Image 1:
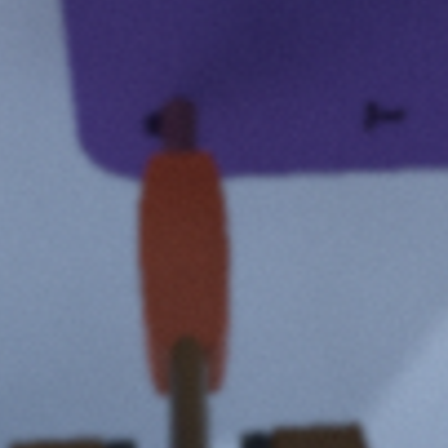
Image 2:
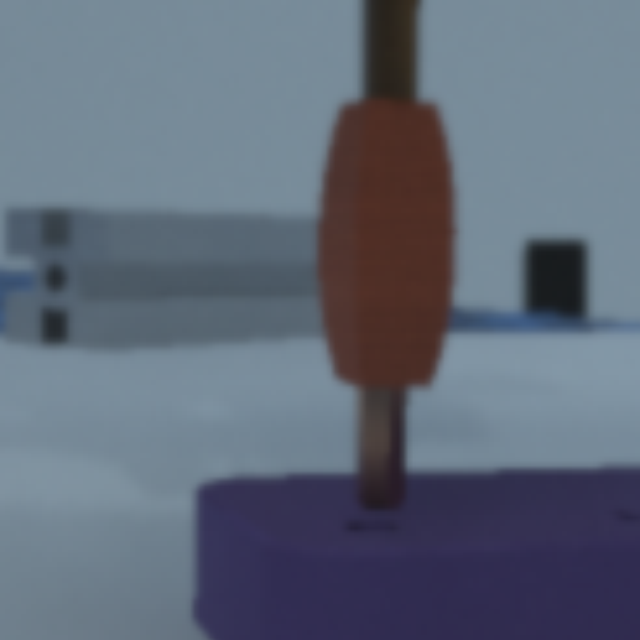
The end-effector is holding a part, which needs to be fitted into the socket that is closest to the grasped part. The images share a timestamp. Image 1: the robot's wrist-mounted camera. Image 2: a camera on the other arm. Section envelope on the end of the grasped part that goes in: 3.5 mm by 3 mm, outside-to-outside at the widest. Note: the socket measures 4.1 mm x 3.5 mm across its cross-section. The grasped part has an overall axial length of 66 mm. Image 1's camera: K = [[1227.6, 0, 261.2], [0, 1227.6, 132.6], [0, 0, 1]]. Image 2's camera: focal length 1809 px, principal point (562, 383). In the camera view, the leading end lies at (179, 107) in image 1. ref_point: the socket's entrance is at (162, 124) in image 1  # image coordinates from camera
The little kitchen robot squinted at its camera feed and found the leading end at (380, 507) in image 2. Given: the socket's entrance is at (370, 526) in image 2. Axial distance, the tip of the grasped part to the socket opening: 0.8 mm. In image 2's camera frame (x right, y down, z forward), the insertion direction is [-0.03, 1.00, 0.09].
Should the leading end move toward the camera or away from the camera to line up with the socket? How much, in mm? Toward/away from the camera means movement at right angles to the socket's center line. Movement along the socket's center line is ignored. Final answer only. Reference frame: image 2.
3.2 mm toward
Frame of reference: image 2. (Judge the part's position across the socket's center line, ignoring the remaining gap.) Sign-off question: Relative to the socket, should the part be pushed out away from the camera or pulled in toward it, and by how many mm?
In toward the camera, 3.2 mm
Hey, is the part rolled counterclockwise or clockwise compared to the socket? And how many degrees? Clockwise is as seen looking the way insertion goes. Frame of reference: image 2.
Can't tell exactly from this view: probably between 13° clockwise and 24° counterclockwise. I'd look again from closer, or from another side.
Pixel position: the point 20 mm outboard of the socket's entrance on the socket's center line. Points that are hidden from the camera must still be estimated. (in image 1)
(167, 301)
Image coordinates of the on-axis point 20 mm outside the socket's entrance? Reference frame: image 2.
(377, 230)
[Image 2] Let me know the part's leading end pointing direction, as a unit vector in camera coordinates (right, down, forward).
[-0.03, 1.00, 0.09]
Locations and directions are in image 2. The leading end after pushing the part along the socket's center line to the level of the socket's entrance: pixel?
(379, 518)
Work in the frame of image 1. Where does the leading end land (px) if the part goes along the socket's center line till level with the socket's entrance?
(178, 101)
